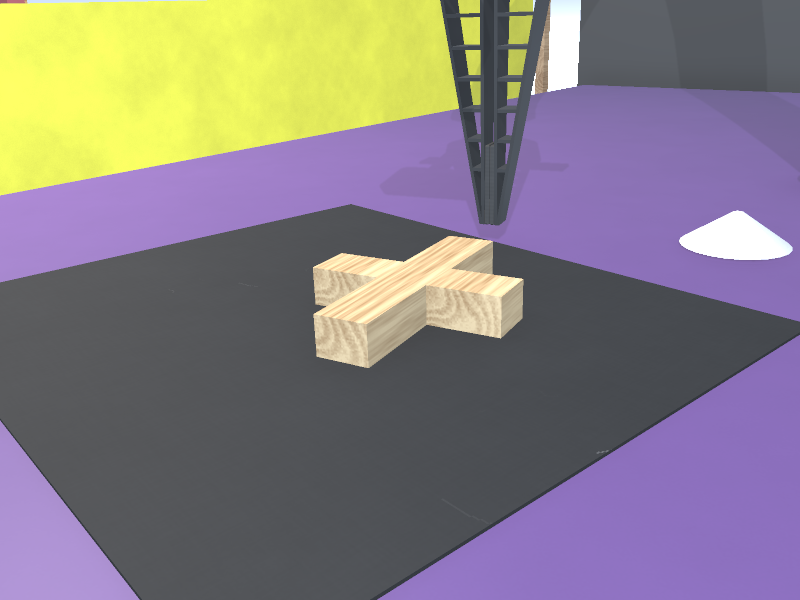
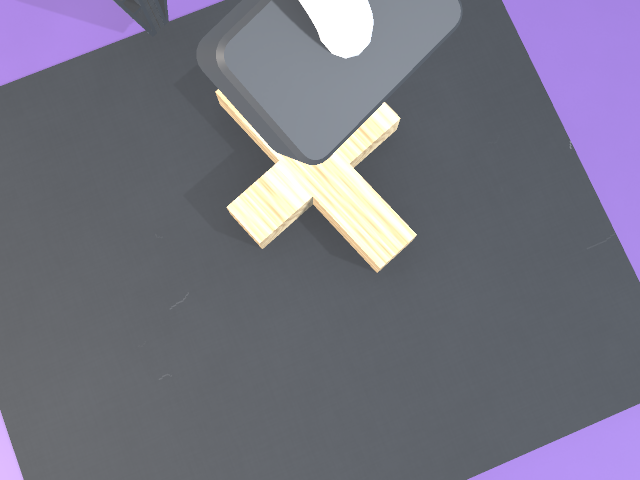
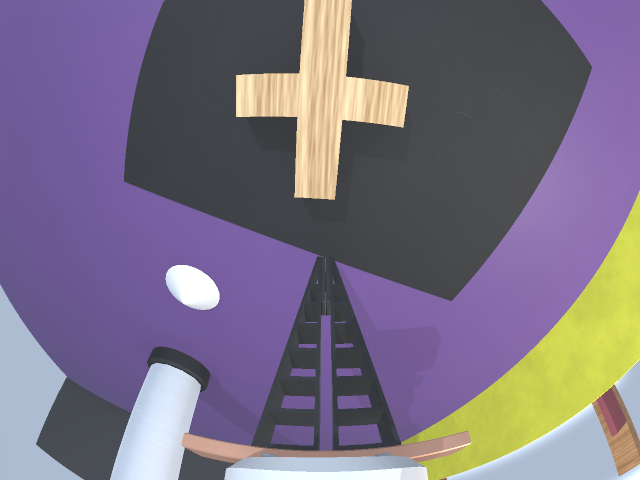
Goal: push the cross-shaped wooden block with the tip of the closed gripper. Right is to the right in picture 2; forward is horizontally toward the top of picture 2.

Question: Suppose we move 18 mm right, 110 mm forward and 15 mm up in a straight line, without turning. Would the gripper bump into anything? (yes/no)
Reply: no
